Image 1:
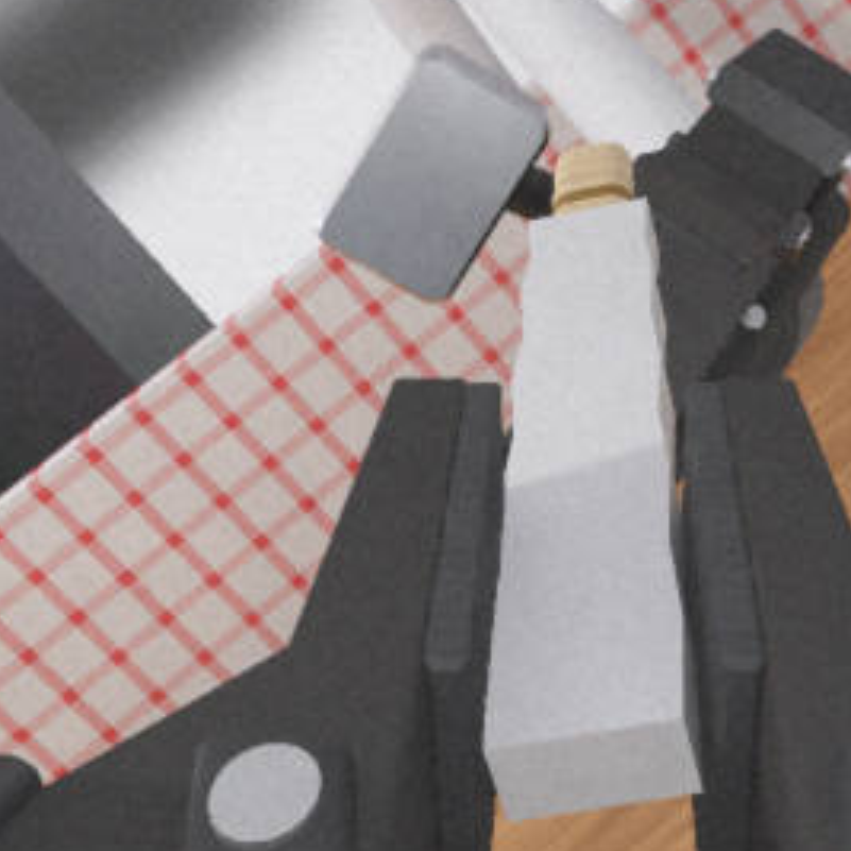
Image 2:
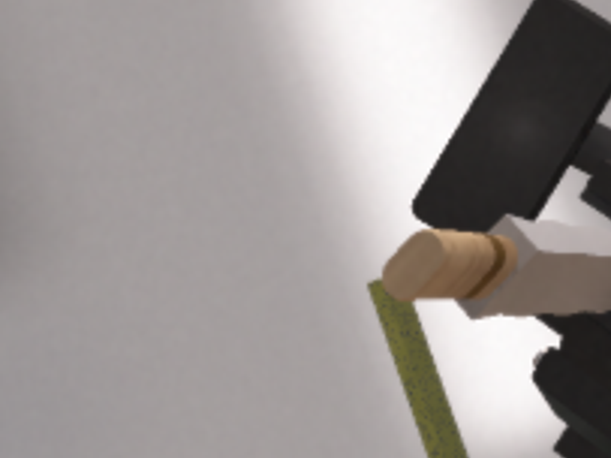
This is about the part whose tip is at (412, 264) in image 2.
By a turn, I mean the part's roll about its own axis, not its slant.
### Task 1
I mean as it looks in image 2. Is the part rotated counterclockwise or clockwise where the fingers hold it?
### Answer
clockwise
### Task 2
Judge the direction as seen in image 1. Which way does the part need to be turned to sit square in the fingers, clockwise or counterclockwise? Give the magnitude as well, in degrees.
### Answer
13 deg clockwise
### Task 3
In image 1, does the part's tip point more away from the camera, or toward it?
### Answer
away
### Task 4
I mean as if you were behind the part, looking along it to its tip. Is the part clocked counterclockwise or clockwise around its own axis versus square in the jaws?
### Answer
counterclockwise
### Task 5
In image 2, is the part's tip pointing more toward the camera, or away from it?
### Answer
toward
